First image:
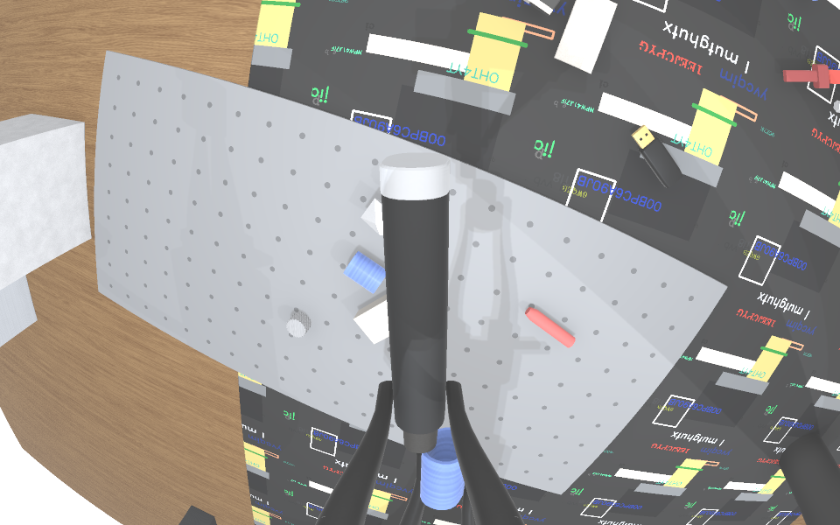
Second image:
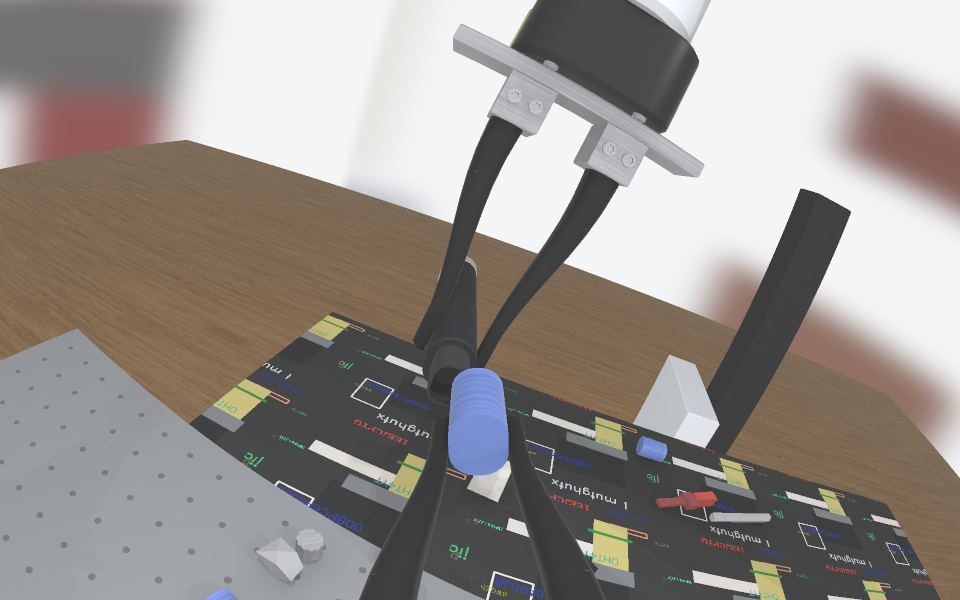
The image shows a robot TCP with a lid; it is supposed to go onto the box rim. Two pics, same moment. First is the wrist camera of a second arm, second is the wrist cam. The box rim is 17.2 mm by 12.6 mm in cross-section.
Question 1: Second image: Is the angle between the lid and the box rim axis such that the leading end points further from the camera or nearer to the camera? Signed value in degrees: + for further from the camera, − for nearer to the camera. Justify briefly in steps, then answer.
If it were straight, the lid would be seen about 35° from end-on
It's seen about 30° from end-on
Its back end leans 35 - 30 = 5° nearer to the camera, so its leading end points further from the camera
Answer: 5
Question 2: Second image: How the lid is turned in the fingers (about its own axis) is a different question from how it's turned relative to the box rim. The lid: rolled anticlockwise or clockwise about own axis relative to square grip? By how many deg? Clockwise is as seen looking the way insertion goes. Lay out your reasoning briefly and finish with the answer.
Across its leading end, its midline runs from (451, 396) to (503, 395)
Square in the fingers, that would run from (451, 396) to (503, 395)
So it's rolled about 0°
Answer: 0°
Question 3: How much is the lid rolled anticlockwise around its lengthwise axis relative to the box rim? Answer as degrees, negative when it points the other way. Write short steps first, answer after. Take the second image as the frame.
Across its leading end, its midline runs from (451, 396) to (503, 395)
Matched to the box rim, that would run from (453, 388) to (501, 403)
So it's rolled about 22° anticlockwise
Answer: 22
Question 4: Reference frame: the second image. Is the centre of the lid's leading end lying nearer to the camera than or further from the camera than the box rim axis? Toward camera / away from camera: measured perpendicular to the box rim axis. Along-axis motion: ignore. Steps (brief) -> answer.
The second image: leading end at (477, 396), box rim at (447, 385)
The first image: leading end at (447, 445), box rim at (420, 436)
Let g be the gap along the axis, d the offset away from the second image's camera, and s the offset to the right in the second image
s ≈ 10.2 mm
In the second image it looks 2.6 mm out along the axis: 0.56 g + 0.83 d - 0.05 s = 2.6
In the first image it looks 3.7 mm out along the axis: 0.67 g - 0.67 d + 0.32 s = 3.7
Solving: g = 2.6 mm, d = 2.0 mm
Answer: Further
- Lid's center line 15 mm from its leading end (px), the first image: (444, 470)
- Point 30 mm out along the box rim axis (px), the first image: (421, 481)
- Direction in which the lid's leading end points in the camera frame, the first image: [0.02, -0.94, -0.34]
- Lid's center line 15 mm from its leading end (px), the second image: (477, 420)
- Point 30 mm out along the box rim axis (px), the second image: (442, 443)
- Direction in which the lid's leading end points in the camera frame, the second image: [-0.01, -0.32, 0.95]
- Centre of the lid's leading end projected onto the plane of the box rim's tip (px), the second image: (477, 391)
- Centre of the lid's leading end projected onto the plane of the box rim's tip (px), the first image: (447, 440)
